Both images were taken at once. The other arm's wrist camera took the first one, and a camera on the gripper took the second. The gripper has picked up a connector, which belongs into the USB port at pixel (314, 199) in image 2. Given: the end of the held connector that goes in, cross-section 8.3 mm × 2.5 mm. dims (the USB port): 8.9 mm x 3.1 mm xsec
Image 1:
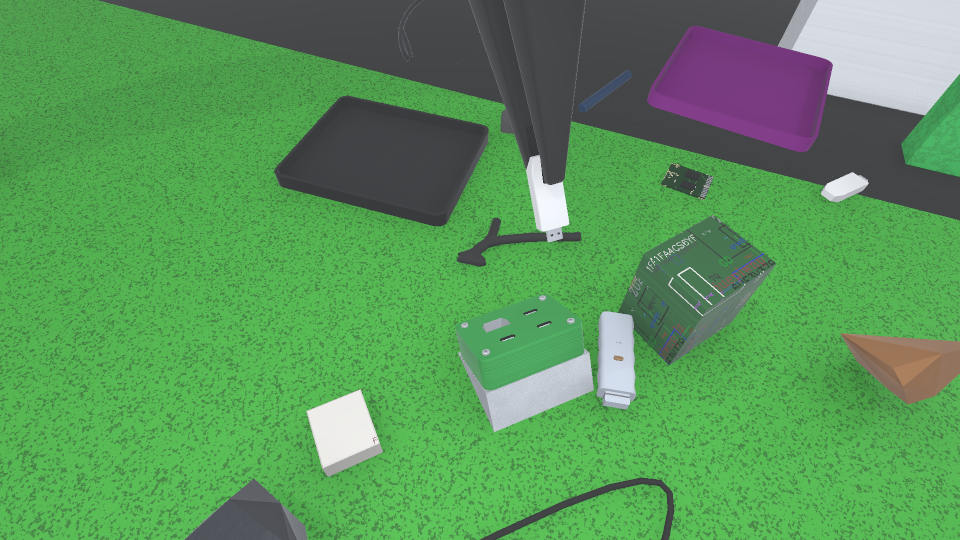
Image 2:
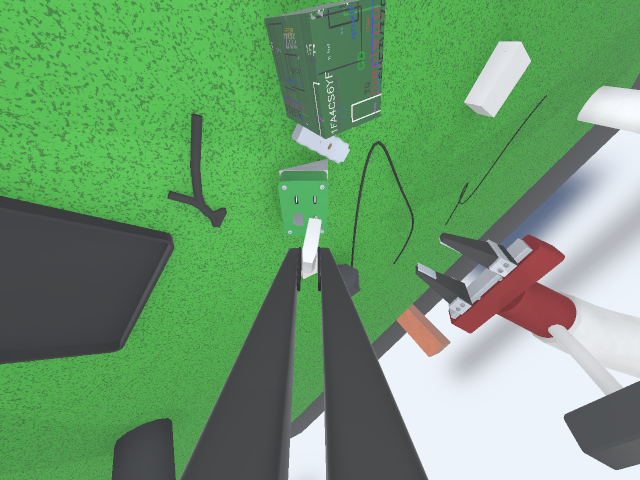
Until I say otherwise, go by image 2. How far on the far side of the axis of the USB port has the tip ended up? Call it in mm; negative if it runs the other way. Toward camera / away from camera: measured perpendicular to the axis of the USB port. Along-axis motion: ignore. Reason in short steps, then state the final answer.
Image 2: tip at [315, 220], USB port at [314, 199]
Image 1: tip at [555, 240], USB port at [544, 324]
Let g be the gap along the axis, d the offset away from image 2's camera, and s the offset to the right in image 2
s ≈ 0.4 mm
In image 2 it looks 14.5 mm out along the axis: 0.54 g + 0.84 d = 14.5
In image 1 it looks 41.6 mm out along the axis: 0.85 g - 0.21 d - 0.48 s = 41.6
Solving: g = 46.1 mm, d = -12.4 mm
=> -12.4
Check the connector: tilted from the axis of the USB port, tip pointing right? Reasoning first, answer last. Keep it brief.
Tip at [315, 220]
30 mm back along its center line: [310, 251]
If it were straight, that would be at [316, 251]
The difference has a component of 5.9 px left
At about 1.65 px/mm, that's 5.9 / 1.65 = 3.6 mm
Its tail end leans asin(3.6 / 30) = 7° that way, so its tip points right
=> yes
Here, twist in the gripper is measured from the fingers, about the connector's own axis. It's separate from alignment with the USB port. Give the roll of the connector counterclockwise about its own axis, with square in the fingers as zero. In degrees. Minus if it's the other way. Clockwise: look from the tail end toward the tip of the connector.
-6
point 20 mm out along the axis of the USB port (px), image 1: [539, 291]
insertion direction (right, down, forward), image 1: [0.17, 0.90, 0.41]
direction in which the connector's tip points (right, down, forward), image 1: [0.21, 0.93, 0.30]
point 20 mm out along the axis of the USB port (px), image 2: [315, 212]
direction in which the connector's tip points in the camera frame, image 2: [0.10, -0.68, 0.73]
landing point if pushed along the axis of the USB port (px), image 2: [315, 187]
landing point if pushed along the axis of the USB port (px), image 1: [564, 317]
